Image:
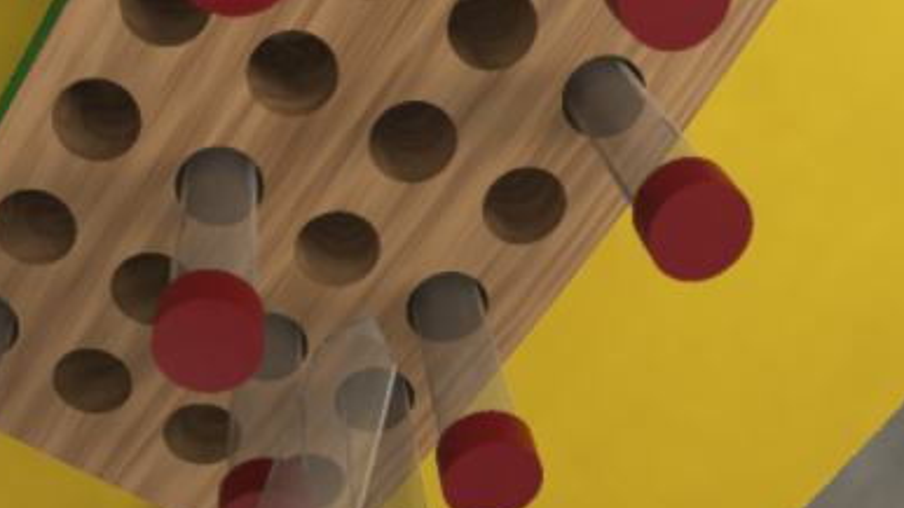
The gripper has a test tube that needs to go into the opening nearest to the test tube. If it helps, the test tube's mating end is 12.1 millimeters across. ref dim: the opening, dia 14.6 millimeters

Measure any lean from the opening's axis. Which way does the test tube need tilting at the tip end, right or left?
Left

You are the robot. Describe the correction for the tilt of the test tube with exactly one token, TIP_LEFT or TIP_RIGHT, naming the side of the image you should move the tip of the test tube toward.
TIP_LEFT

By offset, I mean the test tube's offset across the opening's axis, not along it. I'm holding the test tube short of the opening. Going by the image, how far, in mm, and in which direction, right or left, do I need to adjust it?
3 mm, left

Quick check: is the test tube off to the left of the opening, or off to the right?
It's off to the right.
